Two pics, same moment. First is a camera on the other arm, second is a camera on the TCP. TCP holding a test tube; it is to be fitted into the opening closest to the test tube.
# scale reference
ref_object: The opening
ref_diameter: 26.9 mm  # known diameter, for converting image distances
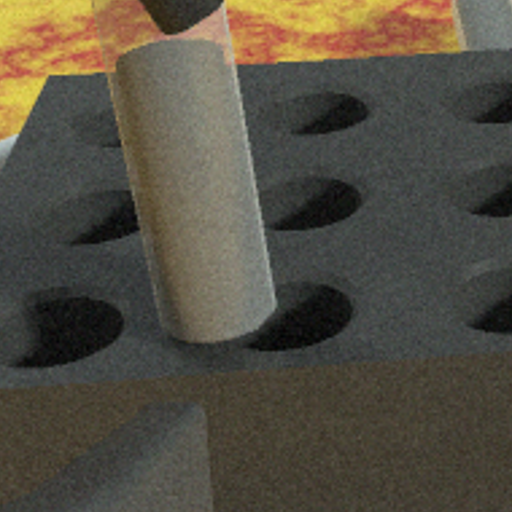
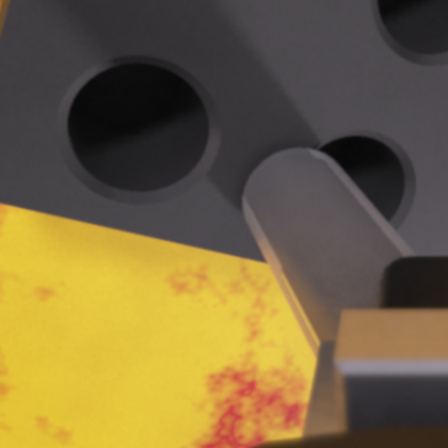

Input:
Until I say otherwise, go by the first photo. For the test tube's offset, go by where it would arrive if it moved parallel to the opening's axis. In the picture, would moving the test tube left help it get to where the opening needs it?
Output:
No
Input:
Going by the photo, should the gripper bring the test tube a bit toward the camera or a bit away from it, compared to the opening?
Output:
A bit away from the camera, 1 mm.
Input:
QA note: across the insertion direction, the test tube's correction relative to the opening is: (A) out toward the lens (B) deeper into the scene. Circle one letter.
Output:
B
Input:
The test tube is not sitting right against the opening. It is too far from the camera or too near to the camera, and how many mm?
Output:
Too near to the camera, by 1 mm.
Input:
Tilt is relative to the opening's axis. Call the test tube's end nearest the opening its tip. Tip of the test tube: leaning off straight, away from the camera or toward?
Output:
Toward
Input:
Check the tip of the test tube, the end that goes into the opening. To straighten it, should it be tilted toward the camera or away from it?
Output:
Away from it
